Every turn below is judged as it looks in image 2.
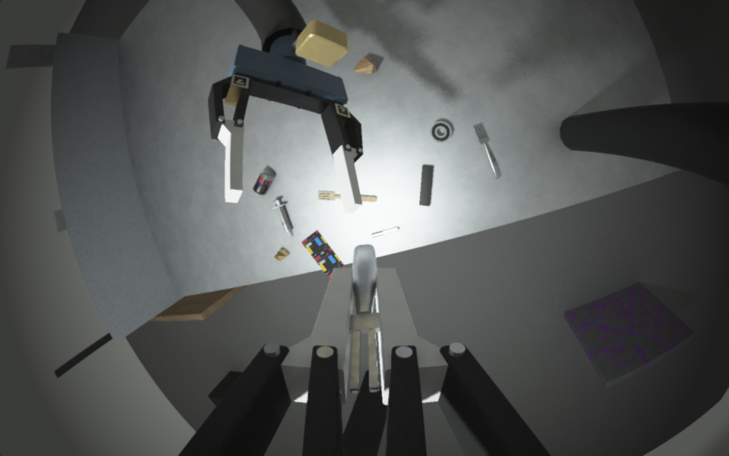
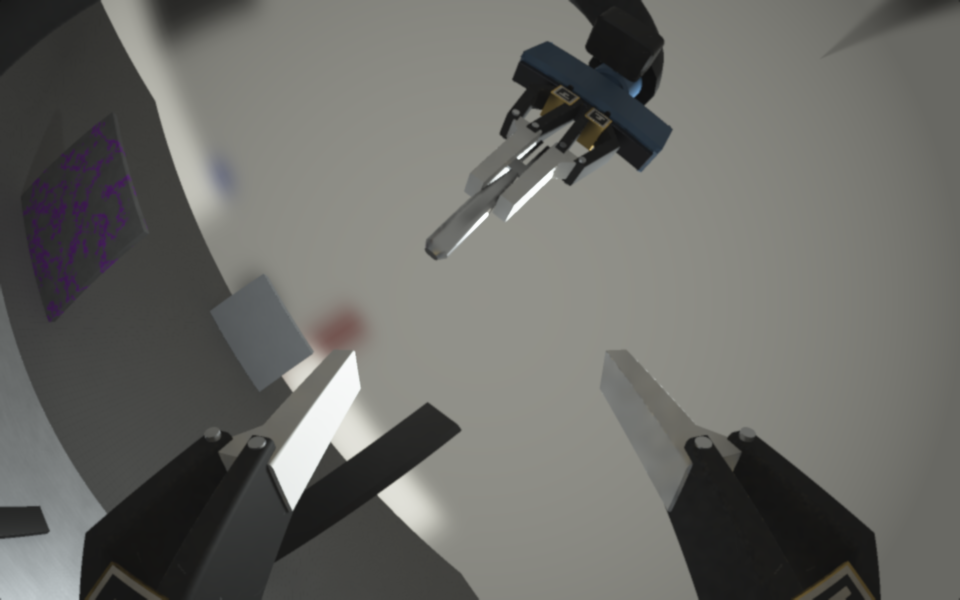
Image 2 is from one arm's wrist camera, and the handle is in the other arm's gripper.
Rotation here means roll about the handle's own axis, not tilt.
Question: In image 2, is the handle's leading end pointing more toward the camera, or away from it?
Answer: toward
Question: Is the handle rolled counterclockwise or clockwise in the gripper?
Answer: clockwise
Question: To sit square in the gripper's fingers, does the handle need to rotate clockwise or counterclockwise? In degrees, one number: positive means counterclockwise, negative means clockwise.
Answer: 6
